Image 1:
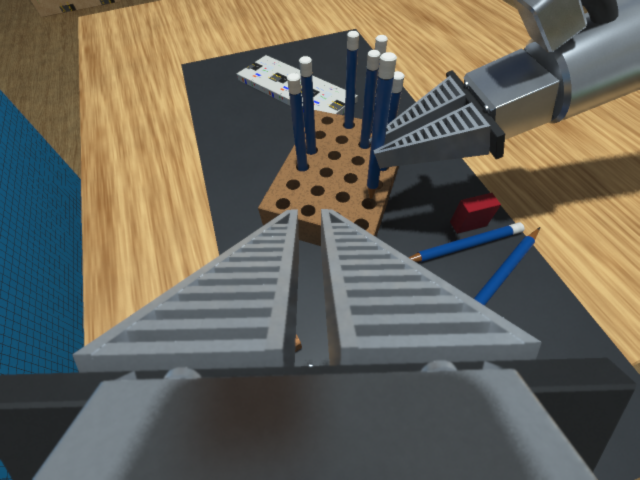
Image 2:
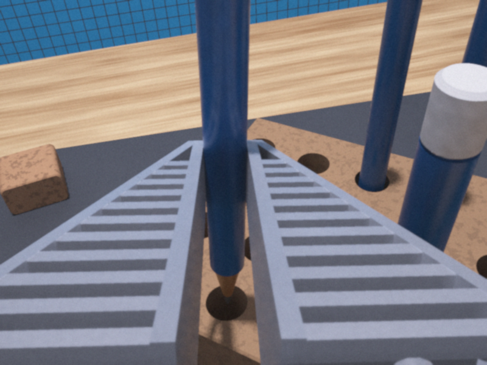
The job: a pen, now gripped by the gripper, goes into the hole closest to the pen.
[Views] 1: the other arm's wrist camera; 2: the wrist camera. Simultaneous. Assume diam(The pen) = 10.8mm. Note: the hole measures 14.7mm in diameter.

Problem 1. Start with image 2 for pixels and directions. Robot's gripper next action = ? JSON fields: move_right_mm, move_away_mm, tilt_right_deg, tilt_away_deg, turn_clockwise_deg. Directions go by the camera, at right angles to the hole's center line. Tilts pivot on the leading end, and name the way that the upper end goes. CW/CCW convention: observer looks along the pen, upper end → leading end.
{"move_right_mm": -0.4, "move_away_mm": 1.5, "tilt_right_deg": -3, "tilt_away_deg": 1, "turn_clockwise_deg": 0}
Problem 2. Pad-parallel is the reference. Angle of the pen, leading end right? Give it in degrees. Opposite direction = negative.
0
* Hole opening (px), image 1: (368, 203)
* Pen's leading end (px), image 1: (370, 201)
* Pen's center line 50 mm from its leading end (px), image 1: (375, 161)
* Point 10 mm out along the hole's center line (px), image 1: (369, 197)
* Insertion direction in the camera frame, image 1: [0.03, 0.55, 0.84]
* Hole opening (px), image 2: (226, 302)
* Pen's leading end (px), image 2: (227, 302)
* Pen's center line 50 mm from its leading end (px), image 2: (226, 200)
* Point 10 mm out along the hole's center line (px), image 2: (224, 285)
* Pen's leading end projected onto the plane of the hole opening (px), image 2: (228, 305)
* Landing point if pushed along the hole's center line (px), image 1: (370, 203)
